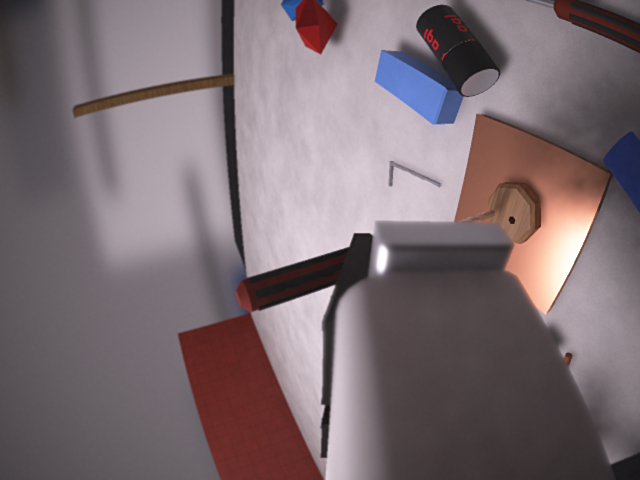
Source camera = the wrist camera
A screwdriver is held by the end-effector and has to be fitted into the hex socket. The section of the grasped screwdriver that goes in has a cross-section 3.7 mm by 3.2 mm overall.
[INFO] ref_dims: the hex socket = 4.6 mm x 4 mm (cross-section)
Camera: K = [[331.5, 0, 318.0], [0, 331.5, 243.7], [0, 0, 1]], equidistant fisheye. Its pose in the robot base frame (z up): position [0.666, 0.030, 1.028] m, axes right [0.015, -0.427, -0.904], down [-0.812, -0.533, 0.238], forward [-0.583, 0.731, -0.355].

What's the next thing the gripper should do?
Swing the screwdriver's tail end 2° further from the camera, pivoting on its tip. Move the screwdriver 6.8 mm toward the bottom of the picture and 8.4 mm nearer to the camera. Then slide it straight in.
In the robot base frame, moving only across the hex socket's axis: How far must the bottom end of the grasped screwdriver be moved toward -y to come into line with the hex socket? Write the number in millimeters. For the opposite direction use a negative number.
10.7
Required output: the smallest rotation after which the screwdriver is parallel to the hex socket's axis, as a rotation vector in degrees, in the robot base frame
[-3, 0, 0]
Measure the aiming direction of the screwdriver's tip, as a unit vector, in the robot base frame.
[-0.01, 0.05, -1.00]
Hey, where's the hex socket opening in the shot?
[511, 220]
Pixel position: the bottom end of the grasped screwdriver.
[492, 212]
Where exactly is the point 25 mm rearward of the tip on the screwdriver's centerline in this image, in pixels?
[464, 223]
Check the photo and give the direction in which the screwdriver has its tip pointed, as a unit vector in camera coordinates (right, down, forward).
[0.88, -0.26, 0.39]
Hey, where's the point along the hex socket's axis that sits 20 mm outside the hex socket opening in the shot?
[489, 228]
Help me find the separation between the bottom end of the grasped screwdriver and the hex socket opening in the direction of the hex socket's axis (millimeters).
3.4 mm
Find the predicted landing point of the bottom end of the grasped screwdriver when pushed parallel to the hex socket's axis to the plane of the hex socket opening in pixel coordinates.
[496, 211]
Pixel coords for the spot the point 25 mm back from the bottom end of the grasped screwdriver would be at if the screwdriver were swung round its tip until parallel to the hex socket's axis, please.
[462, 222]
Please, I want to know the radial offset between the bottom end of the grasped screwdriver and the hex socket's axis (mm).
10.8 mm
